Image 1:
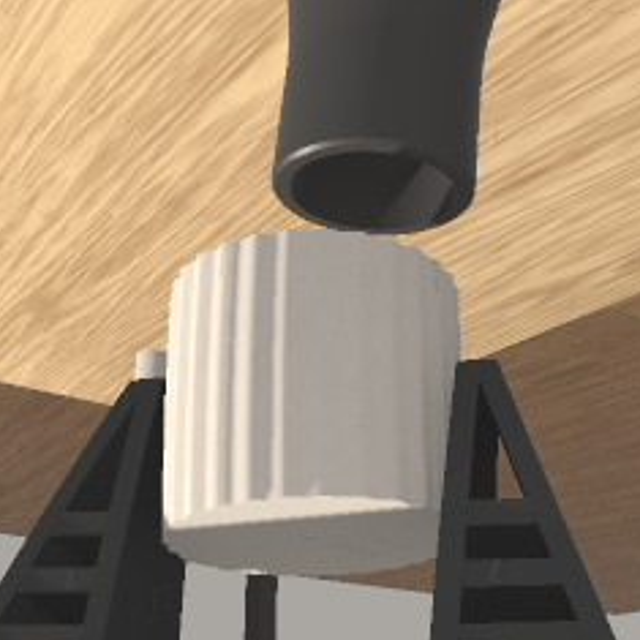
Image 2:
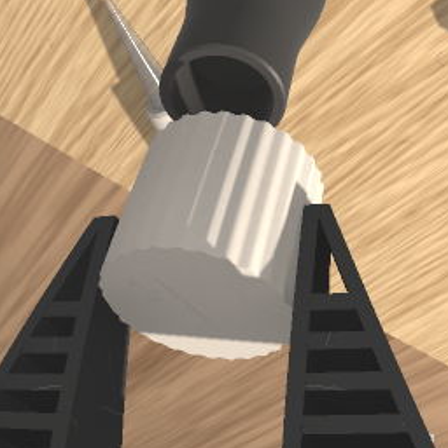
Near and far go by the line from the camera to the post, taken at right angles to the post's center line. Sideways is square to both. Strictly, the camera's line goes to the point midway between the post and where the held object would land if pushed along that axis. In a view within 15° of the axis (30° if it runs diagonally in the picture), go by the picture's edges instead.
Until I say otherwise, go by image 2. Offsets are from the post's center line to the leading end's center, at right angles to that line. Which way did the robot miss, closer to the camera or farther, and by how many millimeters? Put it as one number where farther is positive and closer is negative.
+2 mm

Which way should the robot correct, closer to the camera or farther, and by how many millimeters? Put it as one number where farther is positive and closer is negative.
-2 mm

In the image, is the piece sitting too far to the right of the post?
Yes

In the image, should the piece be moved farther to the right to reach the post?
No

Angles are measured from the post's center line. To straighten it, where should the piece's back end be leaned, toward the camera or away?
It should be leaned toward the camera.

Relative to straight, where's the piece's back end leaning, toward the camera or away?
It's leaning away from the camera.

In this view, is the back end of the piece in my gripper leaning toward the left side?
Yes

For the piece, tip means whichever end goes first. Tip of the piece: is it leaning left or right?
Right.
